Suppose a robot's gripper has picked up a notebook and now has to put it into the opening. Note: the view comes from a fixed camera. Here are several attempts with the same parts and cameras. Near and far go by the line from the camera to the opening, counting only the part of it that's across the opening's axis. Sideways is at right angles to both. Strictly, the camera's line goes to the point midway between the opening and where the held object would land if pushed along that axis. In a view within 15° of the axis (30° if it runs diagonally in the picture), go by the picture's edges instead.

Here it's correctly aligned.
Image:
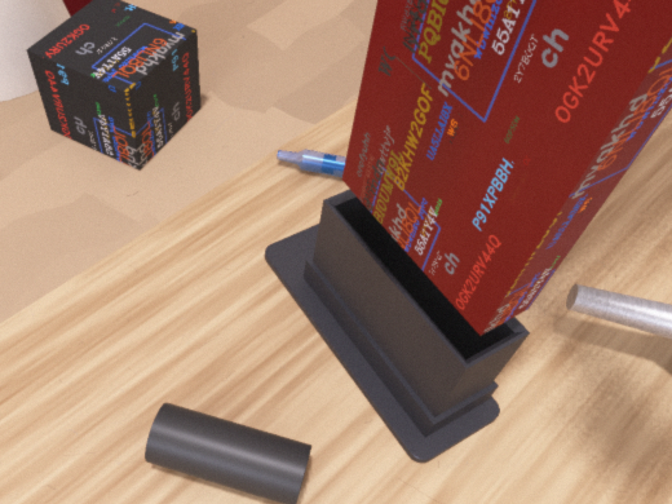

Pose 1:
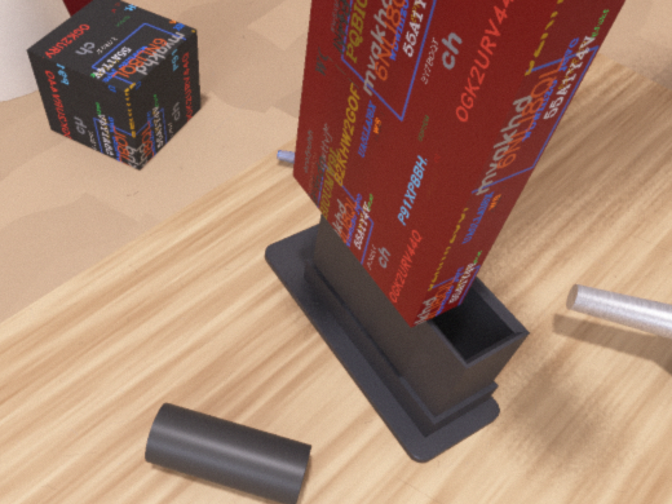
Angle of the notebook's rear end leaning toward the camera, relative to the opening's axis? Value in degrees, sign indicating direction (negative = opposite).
0
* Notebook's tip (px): (370, 238)

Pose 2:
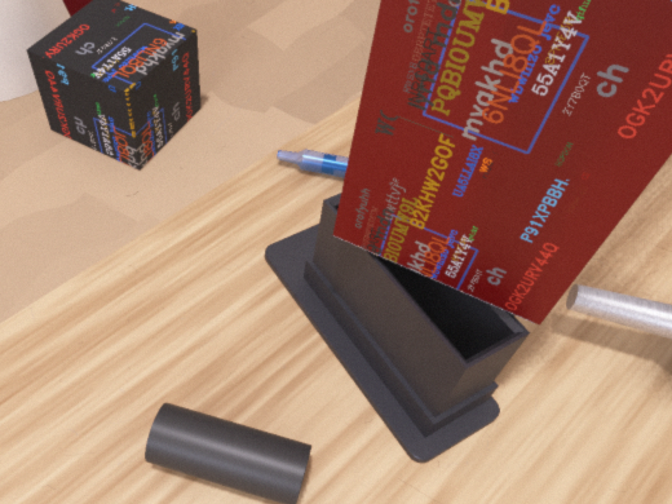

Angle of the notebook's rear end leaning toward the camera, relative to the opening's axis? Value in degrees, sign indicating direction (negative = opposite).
0
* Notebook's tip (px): (440, 260)

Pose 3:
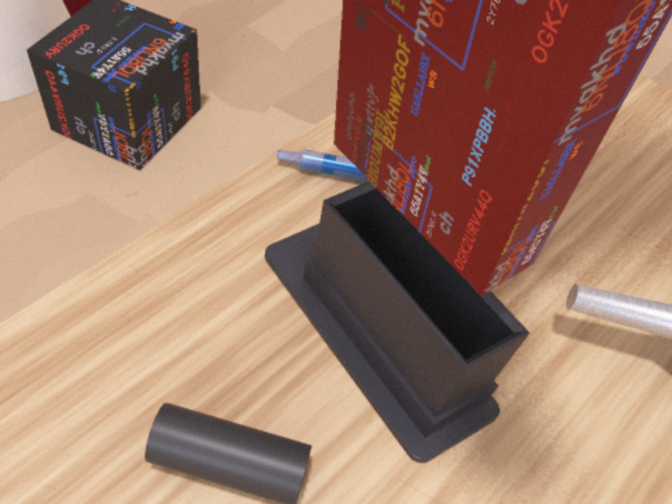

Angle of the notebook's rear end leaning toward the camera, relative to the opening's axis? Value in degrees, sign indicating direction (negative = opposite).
+4
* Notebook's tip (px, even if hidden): (425, 202)

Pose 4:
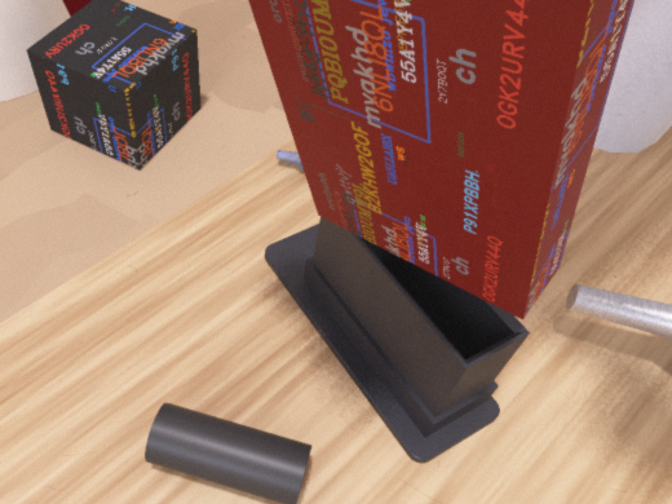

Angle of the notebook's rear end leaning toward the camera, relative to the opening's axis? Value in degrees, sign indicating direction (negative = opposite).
+13
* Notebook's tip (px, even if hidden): (429, 241)

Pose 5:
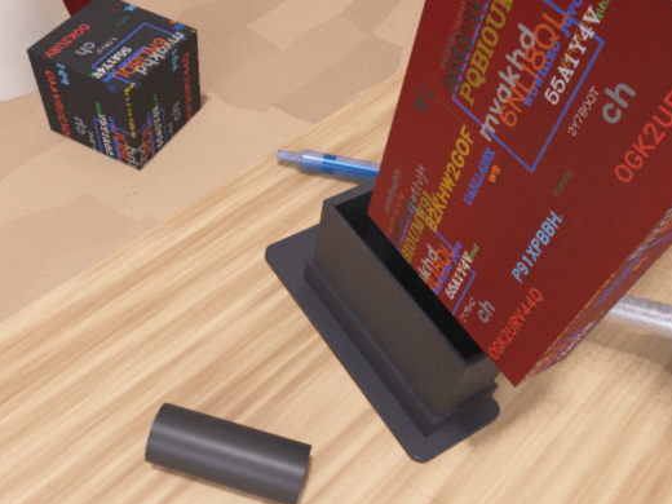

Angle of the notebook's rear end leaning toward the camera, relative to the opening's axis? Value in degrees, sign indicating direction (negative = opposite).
0
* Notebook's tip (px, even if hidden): (457, 283)
